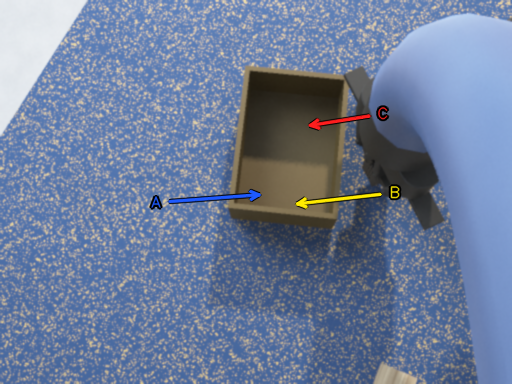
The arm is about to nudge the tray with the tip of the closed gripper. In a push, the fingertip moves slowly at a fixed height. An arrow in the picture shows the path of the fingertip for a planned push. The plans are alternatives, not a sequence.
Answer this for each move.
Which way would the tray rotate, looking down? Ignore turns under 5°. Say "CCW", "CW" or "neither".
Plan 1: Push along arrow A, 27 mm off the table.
CCW
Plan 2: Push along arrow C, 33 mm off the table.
CCW
